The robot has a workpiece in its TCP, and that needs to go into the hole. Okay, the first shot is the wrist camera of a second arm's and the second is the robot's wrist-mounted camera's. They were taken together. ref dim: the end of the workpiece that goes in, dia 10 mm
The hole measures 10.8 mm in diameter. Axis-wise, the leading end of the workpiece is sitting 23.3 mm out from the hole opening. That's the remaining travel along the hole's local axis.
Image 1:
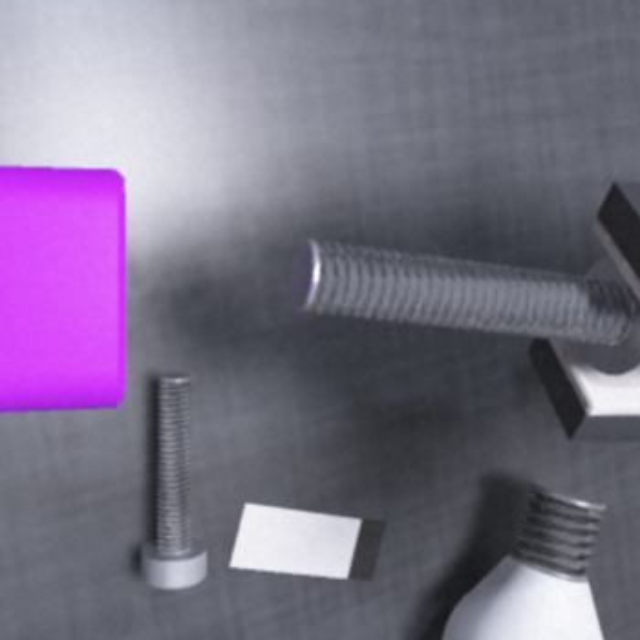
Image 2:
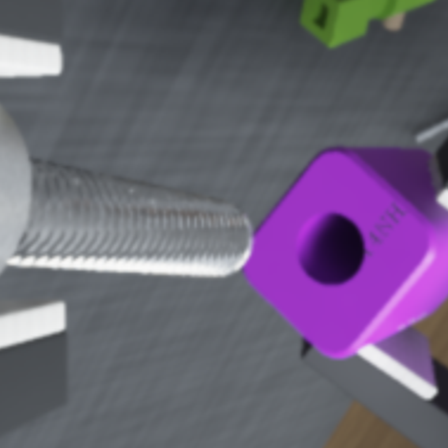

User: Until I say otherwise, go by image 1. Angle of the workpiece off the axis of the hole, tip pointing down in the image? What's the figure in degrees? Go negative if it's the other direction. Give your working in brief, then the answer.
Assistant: Tip at [300, 274]
50 mm back along its center line: [610, 312]
If it were straight, that would be at [631, 274]
The difference has a component of 38.0 px down in the image
At about 6.73 px/mm, that's 38.0 / 6.73 = 5.6 mm
Its back end leans asin(5.6 / 50) = 6° that way, so its tip points up in the image
Final answer: -6

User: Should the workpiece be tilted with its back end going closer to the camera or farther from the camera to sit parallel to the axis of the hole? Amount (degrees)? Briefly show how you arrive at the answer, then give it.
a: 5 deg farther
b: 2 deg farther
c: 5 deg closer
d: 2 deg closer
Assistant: Tip at [300, 274]
50 mm back along its center line: [610, 312]
If it were straight, that would be at [631, 274]
The difference has a component of 18.7 px farther from the camera
At about 4.24 px/mm, that's 18.7 / 4.24 = 4.4 mm
Its back end leans asin(4.4 / 50) = 5° that way, so its tip points closer to the camera
Final answer: c

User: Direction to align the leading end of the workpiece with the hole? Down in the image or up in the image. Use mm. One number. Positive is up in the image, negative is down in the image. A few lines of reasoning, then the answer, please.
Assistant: Tip at [300, 274], hole at [121, 287]
Gap along the axis ≈ 23.3 mm
Pushed straight in, it lands at [119, 274]
Its miss has a component of 12.5 px up in the image
Scale that way ≈ 8.29 px/mm
Offset = 12.5 / 8.29 = 1.5 mm
Final answer: -1.5

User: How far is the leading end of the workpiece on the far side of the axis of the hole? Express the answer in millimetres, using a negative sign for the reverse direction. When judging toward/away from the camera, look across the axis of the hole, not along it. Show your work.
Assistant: Image 1: tip at [300, 274], hole at [121, 287]
Image 2: tip at [218, 239], hole at [330, 249]
Let g be the gap along the axis, d the offset away from image 1's camera, and s the offset downward in image 1
s ≈ -1.5 mm
In image 1 it looks 23.1 mm out along the axis: 1.0 g - 0.04 d = 23.1
In image 2 it looks -4.4 mm across the axis (down is positive): -0.81 d - 0.58 s = -4.4
Solving: g = 23.4 mm, d = 6.5 mm
Final answer: 6.5

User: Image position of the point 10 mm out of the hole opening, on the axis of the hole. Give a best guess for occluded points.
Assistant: [206, 287]

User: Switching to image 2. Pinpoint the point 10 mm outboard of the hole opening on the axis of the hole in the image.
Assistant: [303, 255]

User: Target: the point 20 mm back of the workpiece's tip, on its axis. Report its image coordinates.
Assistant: [133, 226]

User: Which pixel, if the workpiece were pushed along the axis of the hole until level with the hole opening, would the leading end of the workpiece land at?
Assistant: [293, 226]

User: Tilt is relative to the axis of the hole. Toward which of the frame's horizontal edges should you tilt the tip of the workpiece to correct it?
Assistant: Toward the top edge

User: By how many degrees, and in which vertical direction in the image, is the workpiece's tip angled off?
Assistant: 8° down
